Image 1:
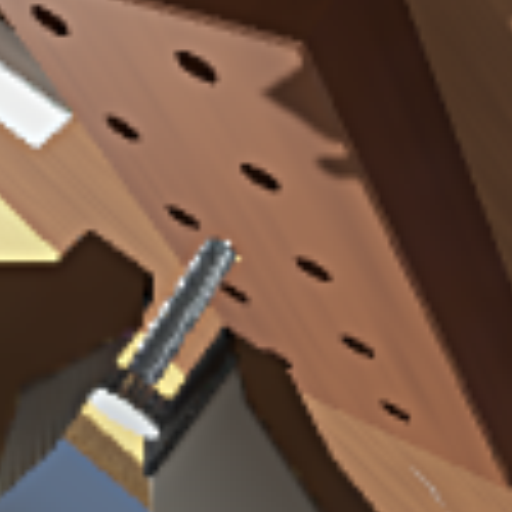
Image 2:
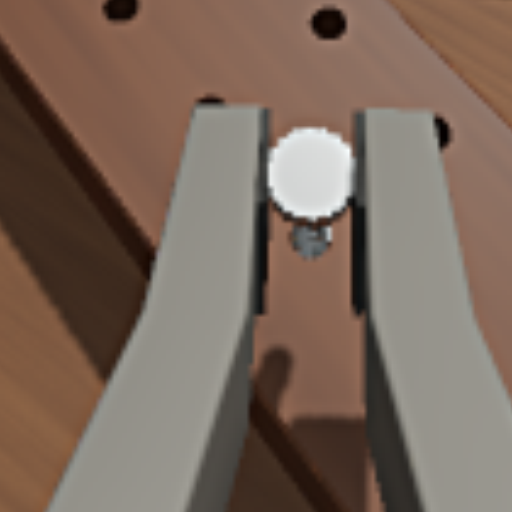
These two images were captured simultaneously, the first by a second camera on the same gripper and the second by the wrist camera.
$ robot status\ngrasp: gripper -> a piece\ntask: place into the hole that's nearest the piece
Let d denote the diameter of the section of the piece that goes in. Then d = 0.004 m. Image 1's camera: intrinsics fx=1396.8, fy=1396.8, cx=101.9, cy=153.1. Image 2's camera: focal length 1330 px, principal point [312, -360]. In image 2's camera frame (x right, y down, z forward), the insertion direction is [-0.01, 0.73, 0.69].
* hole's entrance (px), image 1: [260, 178]
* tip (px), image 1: [222, 247]
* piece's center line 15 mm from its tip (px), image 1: [150, 361]
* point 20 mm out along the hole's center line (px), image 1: [166, 322]
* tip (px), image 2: [311, 242]
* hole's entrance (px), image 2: [311, 236]
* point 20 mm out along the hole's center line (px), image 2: [312, 163]
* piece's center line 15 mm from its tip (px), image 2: [311, 194]
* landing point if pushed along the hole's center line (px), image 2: [310, 279]
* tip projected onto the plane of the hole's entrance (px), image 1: [274, 167]
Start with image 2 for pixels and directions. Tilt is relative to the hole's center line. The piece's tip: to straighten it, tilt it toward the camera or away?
Toward, by 4°.
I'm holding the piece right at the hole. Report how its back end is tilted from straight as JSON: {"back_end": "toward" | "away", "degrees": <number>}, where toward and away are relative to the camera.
{"back_end": "toward", "degrees": 4}
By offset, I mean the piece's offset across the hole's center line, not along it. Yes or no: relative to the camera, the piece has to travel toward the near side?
No
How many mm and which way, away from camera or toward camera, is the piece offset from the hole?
5 mm toward the camera.
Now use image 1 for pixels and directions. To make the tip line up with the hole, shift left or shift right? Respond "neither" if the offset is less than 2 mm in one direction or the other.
neither
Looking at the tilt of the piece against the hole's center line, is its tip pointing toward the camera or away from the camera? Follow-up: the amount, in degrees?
4° away
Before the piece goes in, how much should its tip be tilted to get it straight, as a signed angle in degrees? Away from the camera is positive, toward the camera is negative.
-4°
